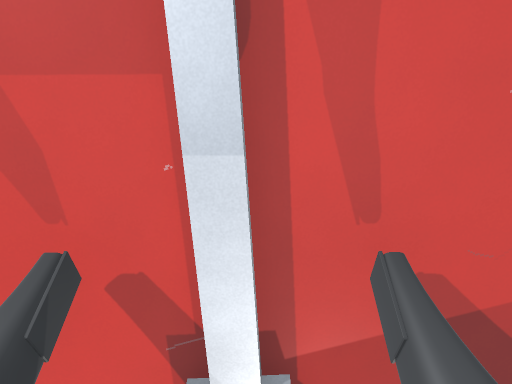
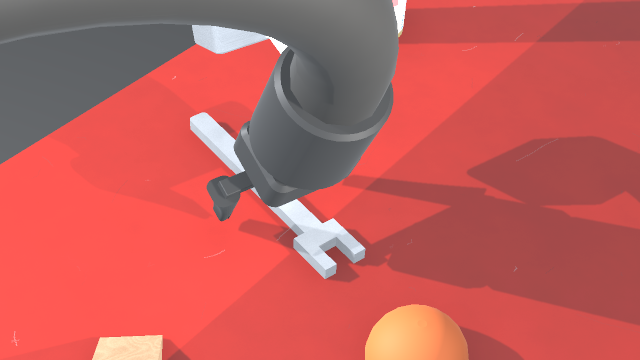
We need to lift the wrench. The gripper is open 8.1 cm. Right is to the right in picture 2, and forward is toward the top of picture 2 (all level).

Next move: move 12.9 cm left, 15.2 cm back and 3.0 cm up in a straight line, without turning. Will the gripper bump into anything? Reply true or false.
false
